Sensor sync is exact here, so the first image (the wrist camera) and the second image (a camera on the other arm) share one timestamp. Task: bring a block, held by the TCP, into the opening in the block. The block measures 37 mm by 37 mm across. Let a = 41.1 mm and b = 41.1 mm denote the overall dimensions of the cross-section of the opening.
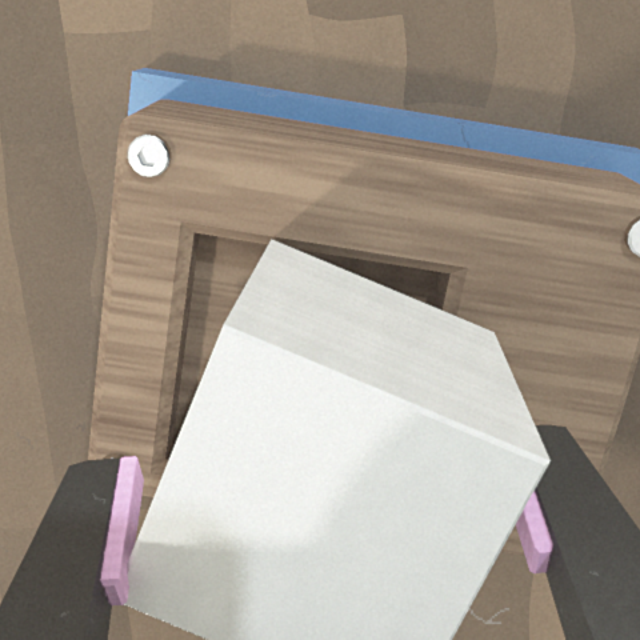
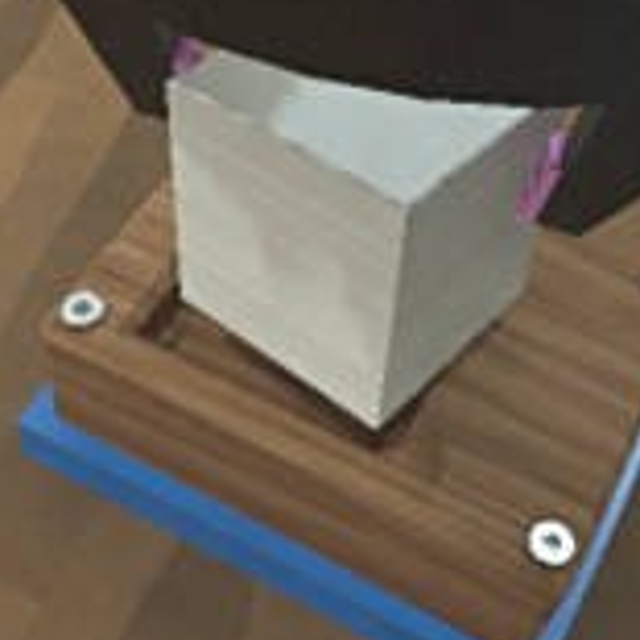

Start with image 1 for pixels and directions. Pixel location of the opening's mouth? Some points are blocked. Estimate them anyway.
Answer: [301, 375]
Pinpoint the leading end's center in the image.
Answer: [336, 386]
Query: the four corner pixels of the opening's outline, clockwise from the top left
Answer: [191, 236], [452, 277], [401, 502], [163, 465]
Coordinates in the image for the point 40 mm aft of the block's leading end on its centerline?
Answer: [319, 535]
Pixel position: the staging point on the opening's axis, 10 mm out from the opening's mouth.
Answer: [300, 405]
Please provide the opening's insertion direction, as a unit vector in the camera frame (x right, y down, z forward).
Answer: [0.03, -0.28, 0.96]
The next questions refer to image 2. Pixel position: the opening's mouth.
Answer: [319, 290]
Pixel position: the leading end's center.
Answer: [355, 294]
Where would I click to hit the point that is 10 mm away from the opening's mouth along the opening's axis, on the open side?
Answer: [325, 246]
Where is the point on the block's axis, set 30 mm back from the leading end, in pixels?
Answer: [369, 137]
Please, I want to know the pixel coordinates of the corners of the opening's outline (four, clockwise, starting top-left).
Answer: [265, 163], [490, 263], [381, 446], [134, 325]
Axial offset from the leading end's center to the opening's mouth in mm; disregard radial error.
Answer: 2 mm
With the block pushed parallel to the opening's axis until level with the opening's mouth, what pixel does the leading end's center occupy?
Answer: [353, 304]
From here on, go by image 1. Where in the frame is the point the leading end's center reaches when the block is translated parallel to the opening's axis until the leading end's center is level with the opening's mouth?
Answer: [336, 379]
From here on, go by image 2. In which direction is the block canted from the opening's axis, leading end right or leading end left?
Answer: Right
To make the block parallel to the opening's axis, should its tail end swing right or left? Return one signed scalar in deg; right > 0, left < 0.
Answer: 3
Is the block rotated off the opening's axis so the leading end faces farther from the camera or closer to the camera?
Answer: Closer
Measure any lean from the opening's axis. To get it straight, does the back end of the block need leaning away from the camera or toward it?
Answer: Toward the camera
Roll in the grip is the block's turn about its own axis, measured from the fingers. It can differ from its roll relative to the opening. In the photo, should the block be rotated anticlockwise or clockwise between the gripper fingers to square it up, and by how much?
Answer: It should be rotated 27° anticlockwise between the fingers.
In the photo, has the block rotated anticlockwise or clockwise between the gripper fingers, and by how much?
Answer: It has rotated 27° clockwise between the fingers.
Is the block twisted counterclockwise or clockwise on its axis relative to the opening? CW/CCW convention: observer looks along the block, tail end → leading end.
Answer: Clockwise
